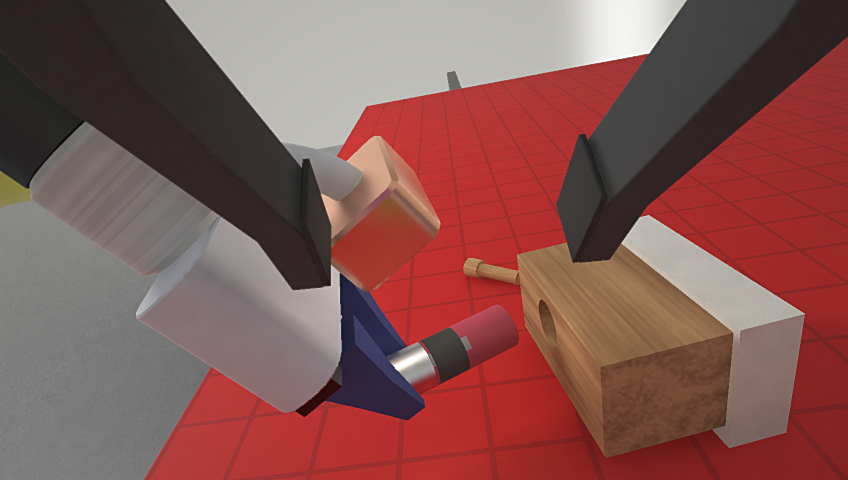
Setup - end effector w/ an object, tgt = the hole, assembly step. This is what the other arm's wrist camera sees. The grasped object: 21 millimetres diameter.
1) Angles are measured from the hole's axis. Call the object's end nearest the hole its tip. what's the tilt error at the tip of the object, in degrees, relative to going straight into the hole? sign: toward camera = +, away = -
-13.3°

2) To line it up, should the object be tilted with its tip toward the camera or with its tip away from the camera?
Tilt it 13.3° with its tip toward the camera.

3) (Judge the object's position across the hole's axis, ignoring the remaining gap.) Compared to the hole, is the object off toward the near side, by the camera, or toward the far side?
Toward the far side, 6.2 mm.

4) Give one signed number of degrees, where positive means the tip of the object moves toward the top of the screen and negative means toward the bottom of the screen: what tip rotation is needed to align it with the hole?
-11.2

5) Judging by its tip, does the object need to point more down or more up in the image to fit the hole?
down

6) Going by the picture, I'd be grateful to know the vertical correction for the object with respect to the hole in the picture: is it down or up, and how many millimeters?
Down, 3.9 mm

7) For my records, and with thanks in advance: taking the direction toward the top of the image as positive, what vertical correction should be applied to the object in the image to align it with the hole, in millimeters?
-3.9 mm
